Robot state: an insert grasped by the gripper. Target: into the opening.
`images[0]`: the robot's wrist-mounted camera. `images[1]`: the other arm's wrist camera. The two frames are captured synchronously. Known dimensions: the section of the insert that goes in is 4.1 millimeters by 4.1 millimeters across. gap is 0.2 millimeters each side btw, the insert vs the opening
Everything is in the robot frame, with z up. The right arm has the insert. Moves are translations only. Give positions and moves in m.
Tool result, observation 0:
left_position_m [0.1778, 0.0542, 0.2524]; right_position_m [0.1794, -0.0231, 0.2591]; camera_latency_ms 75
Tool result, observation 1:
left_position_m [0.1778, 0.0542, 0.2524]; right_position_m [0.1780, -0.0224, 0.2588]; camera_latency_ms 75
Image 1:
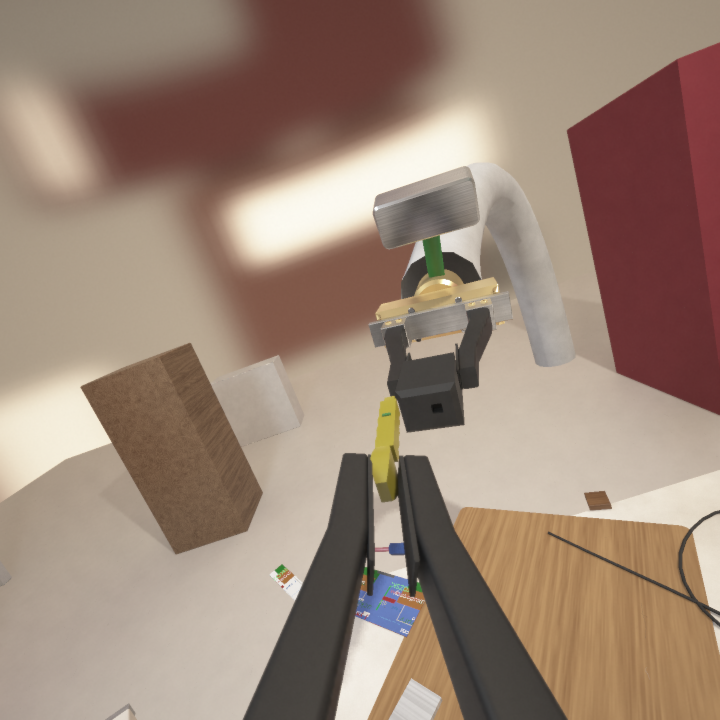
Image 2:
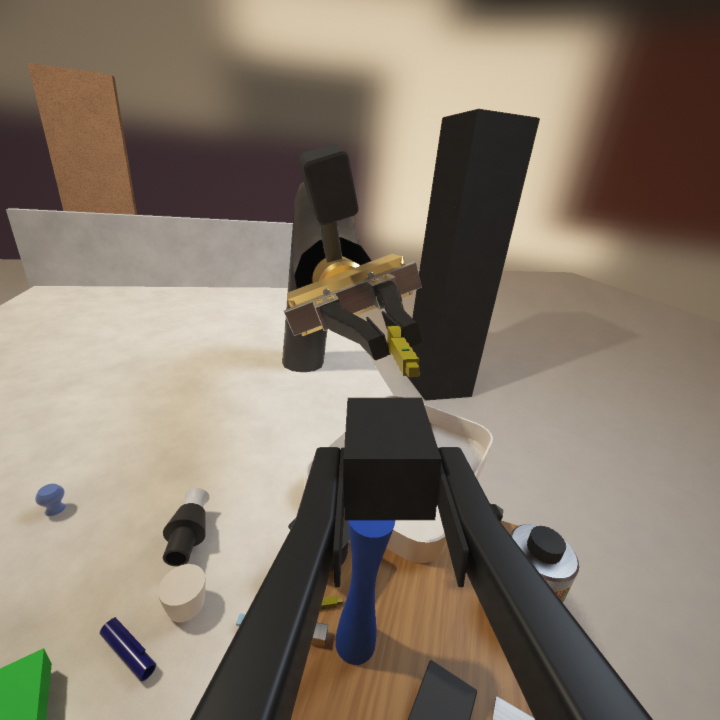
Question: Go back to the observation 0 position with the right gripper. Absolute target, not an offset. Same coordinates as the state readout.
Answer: [0.1794, -0.0231, 0.2591]
